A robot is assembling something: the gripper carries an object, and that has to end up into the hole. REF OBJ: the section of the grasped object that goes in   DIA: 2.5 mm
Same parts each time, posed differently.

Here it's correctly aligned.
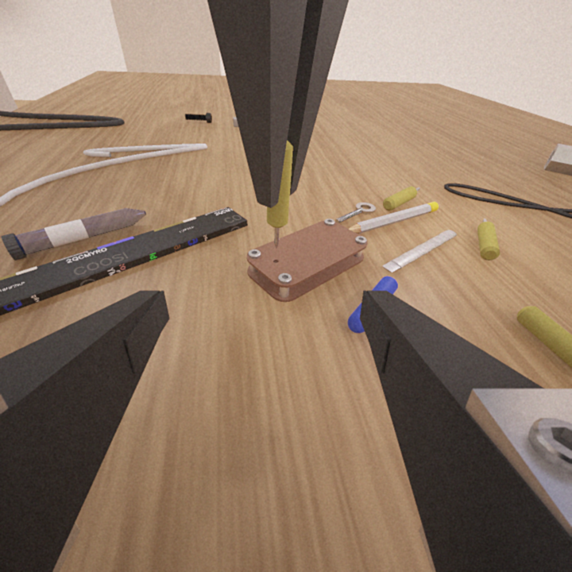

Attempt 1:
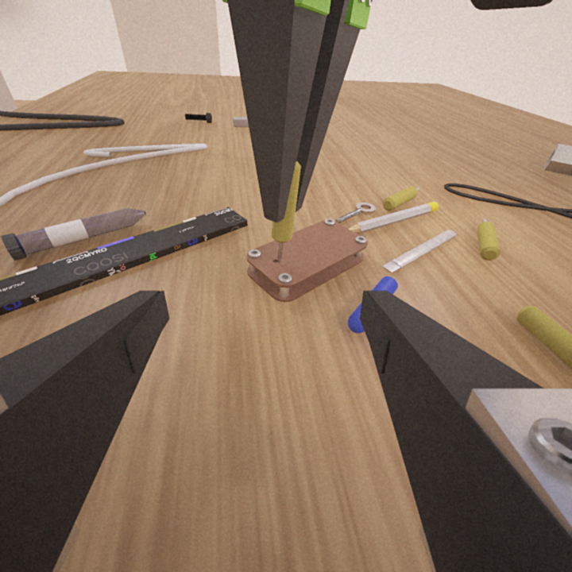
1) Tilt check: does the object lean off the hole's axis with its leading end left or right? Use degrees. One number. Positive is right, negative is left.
-3
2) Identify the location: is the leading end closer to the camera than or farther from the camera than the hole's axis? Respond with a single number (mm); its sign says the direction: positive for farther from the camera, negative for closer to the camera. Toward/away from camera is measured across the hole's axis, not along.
-2.6
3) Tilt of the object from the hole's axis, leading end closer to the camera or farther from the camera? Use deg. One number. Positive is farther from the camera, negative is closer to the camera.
-4
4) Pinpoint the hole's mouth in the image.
[275, 260]
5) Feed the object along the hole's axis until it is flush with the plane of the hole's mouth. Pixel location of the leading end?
[279, 263]

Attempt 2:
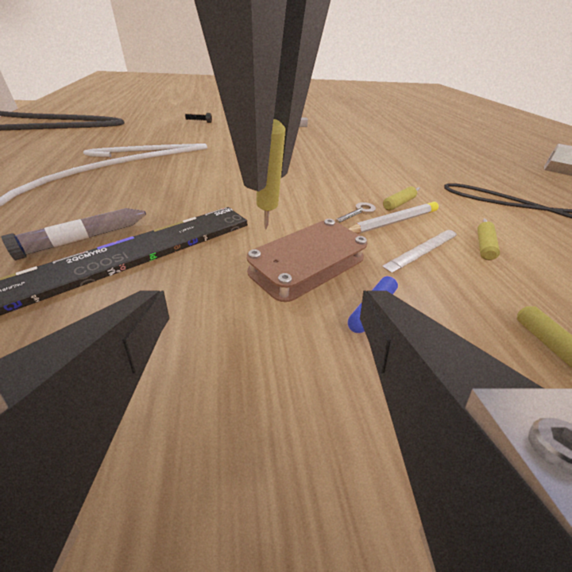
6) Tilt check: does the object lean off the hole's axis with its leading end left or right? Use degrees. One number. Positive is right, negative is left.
-2
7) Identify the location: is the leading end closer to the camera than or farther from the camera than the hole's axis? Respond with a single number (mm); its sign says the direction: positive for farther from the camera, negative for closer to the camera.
3.9
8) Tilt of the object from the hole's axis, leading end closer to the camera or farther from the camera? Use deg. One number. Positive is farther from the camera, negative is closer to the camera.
10
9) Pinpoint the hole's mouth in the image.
[275, 260]
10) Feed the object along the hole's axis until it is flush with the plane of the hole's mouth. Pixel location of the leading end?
[265, 256]

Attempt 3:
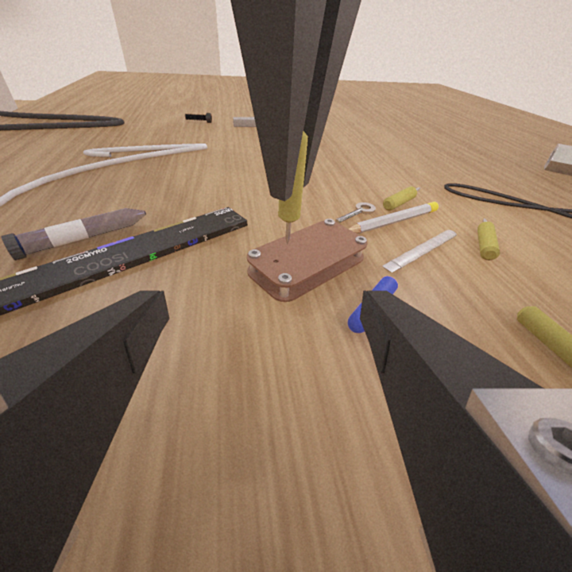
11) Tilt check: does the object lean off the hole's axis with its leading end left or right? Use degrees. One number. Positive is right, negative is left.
0
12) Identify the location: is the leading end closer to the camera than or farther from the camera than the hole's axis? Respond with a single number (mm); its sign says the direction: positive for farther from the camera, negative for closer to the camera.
-3.4
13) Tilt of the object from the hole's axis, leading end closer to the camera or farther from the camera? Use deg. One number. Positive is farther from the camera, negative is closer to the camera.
0
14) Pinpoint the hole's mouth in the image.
[275, 260]
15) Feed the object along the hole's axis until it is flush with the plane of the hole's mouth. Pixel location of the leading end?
[286, 265]

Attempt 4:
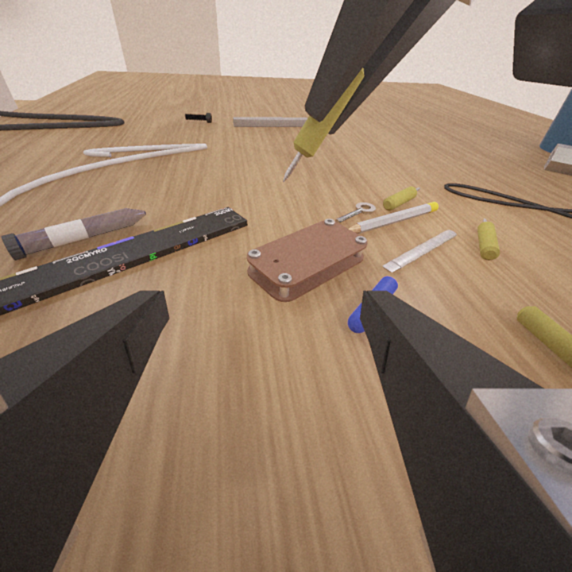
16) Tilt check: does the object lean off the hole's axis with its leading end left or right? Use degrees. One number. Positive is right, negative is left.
-30
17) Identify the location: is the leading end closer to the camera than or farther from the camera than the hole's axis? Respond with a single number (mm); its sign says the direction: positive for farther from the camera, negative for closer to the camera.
1.5
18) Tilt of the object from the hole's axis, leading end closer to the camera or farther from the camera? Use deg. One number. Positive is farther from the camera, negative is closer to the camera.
-17
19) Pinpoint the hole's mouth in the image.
[275, 260]
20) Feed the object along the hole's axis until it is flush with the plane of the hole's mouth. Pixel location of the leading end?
[279, 259]

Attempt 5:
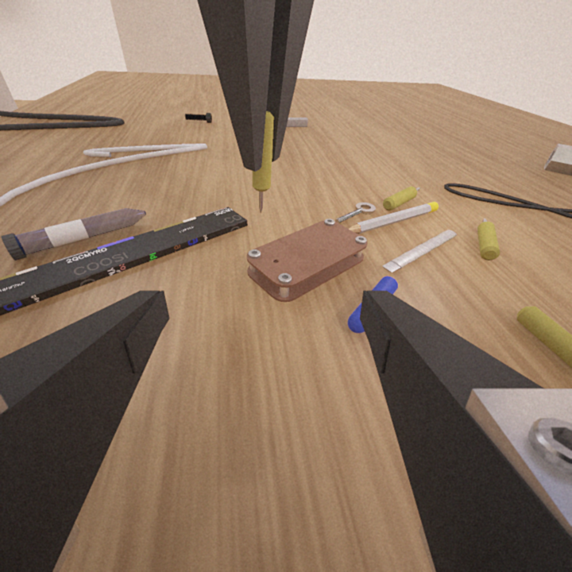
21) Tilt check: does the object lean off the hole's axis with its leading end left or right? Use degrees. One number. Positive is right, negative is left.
-1
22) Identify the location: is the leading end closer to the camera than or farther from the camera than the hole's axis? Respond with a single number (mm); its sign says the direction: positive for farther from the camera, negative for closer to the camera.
32.9
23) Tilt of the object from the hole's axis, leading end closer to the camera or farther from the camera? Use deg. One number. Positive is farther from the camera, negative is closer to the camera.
-4
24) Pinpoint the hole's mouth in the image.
[275, 260]
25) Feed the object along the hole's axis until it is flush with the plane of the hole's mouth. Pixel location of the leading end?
[260, 229]

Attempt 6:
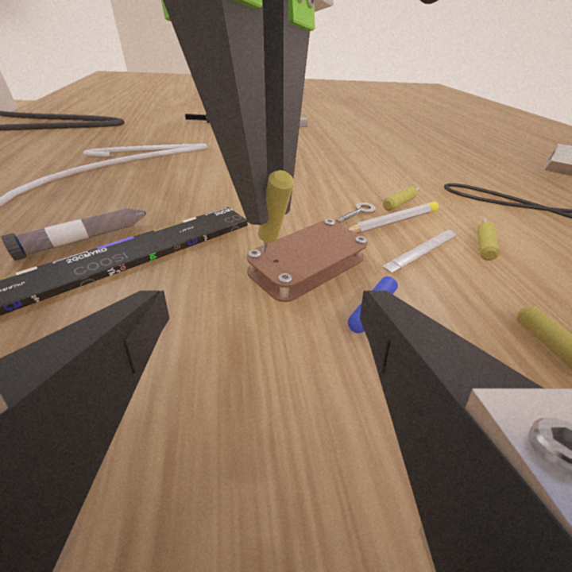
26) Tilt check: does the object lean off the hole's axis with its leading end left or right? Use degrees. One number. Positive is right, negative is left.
-9
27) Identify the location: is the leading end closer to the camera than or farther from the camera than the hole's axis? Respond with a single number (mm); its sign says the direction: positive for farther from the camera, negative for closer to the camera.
5.1
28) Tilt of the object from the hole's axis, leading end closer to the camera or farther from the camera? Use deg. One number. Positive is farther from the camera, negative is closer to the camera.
18
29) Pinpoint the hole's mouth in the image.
[275, 260]
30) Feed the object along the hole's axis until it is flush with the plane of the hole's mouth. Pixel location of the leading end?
[263, 255]
